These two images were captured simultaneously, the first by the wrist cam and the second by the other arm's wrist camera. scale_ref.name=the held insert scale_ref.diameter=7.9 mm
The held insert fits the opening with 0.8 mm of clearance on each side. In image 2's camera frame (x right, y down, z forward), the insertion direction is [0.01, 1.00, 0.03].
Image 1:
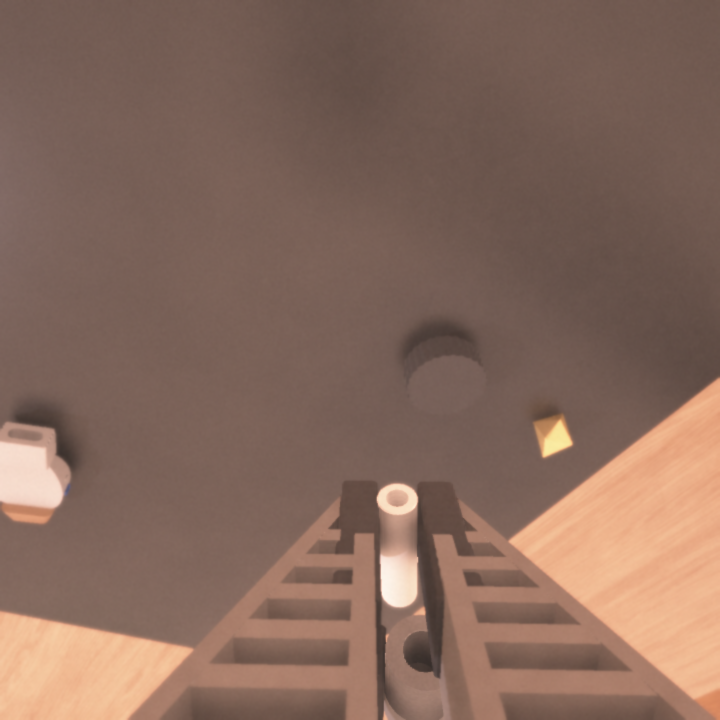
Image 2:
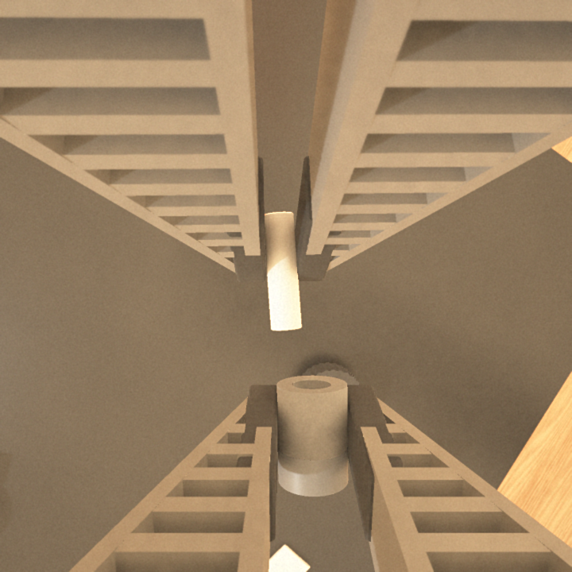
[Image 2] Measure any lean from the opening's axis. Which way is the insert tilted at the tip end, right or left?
Right

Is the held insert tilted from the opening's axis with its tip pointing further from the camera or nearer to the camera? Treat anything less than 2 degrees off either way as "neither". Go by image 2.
neither

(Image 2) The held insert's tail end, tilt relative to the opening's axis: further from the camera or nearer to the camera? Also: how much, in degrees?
1 degree further

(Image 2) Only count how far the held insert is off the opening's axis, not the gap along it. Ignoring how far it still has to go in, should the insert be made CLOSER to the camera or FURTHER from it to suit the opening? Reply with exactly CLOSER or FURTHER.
CLOSER

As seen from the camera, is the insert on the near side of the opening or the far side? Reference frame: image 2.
far

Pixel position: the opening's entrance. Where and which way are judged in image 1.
(423,650)

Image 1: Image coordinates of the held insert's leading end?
(399,591)

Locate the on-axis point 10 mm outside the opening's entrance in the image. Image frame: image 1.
(426,625)

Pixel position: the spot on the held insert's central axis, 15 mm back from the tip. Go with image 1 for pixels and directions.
(398,547)

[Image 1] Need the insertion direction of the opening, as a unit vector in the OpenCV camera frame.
[-0.01, 0.83, 0.56]

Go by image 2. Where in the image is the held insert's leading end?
(286,328)

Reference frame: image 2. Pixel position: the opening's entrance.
(311,383)

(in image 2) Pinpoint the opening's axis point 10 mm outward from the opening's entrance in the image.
(311,343)

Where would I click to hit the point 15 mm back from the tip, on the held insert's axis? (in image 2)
(282,270)

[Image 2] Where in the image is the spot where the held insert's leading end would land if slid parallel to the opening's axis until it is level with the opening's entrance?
(287,378)

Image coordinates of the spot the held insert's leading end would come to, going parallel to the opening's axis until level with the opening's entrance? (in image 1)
(396,624)

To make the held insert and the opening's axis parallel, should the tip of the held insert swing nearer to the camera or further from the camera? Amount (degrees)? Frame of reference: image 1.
0 degrees
